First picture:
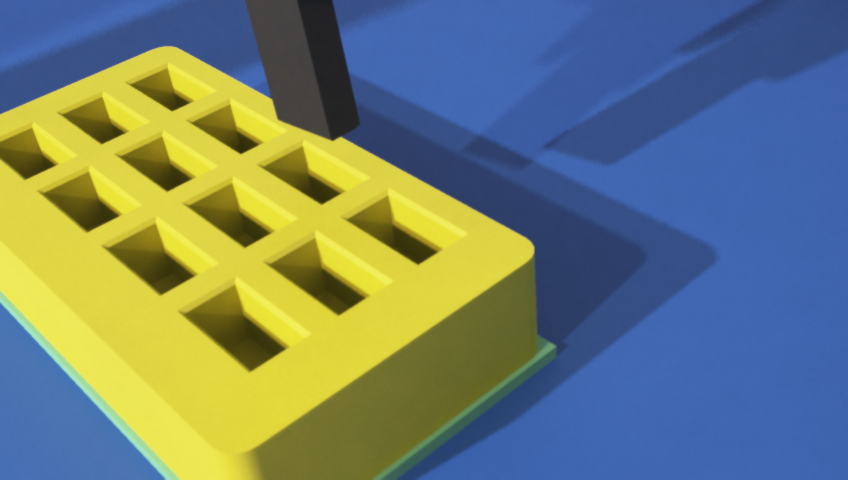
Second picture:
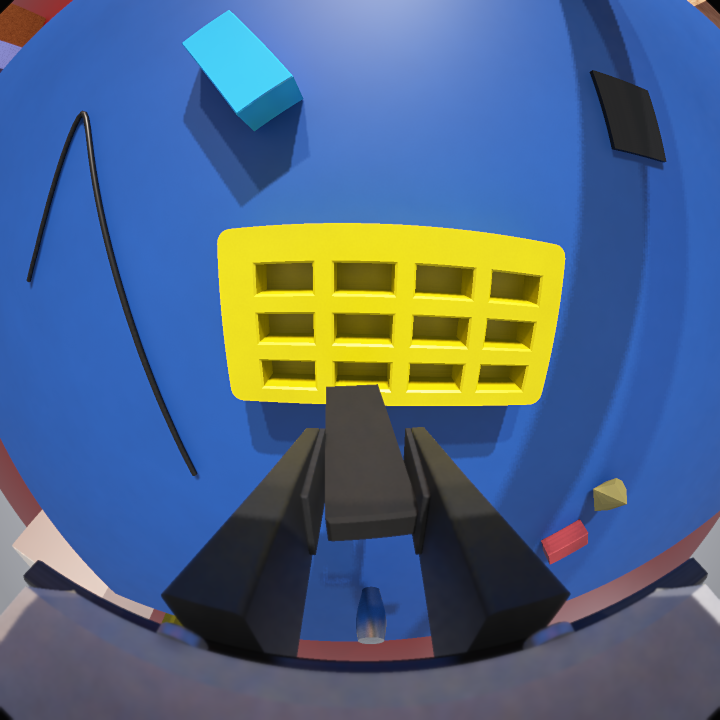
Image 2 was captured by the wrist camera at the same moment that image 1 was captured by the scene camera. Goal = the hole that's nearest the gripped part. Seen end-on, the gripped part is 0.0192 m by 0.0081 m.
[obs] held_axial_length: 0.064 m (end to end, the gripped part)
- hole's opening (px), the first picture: (311, 170)
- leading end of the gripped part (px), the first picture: (319, 125)
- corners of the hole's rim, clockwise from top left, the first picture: (261, 164), (302, 142), (364, 177), (322, 201)
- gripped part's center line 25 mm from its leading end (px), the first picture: (291, 16)
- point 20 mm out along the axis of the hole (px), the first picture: (296, 92)
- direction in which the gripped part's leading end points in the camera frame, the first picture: [0.17, 0.83, 0.54]
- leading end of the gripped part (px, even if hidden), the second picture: (352, 394)
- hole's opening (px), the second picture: (362, 376)
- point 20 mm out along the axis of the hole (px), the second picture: (361, 399)
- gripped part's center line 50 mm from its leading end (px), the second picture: (366, 486)
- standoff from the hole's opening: 12.4 mm
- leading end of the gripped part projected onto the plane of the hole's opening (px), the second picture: (353, 380)
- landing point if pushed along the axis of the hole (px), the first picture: (327, 173)
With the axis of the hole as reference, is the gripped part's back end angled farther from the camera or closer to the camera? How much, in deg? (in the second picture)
closer, 1°
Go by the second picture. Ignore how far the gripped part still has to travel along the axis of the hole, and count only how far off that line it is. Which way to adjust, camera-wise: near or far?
Near.
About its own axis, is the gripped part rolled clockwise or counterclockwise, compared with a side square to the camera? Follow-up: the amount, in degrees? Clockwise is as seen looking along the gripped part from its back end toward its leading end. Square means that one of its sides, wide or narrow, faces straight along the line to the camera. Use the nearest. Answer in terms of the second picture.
clockwise, 6°
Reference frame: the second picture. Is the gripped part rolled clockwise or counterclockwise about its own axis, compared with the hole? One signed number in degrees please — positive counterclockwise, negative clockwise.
2
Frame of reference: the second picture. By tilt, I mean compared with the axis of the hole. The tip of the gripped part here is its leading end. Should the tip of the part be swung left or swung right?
It should be swung right.
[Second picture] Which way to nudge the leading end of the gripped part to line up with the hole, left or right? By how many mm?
right, 3.5 mm
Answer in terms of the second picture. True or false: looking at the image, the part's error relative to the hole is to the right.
False
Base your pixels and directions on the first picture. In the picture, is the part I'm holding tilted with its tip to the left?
No
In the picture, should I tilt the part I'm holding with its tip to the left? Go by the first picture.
Yes
